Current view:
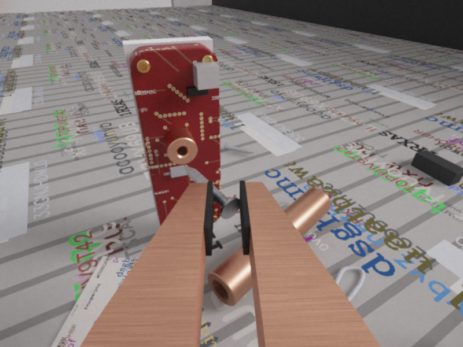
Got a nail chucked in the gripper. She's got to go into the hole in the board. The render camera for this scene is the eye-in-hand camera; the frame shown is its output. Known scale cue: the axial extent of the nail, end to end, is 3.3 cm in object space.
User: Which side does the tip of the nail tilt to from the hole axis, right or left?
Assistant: left
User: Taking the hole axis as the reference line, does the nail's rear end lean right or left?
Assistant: right
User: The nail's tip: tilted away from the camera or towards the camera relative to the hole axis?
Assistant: towards
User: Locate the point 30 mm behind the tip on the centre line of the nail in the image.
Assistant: (227, 205)
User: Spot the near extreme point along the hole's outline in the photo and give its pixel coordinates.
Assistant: (181, 147)
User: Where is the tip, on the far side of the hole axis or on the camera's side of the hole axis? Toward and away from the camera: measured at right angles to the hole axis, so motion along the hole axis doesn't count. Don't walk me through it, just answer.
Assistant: far side
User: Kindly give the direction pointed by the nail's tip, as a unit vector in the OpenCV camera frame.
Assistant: [-0.63, -0.51, 0.58]
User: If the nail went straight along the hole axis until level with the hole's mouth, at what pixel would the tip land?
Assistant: (180, 156)
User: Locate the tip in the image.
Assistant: (184, 165)
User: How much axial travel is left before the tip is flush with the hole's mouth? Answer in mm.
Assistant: 9 mm
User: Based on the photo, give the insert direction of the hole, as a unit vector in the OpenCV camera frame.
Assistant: [-0.33, -0.55, 0.77]
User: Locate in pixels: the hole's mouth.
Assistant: (182, 151)
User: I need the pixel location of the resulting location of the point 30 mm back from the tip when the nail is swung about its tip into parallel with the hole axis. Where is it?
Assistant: (201, 209)
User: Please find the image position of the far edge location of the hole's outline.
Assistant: (184, 156)
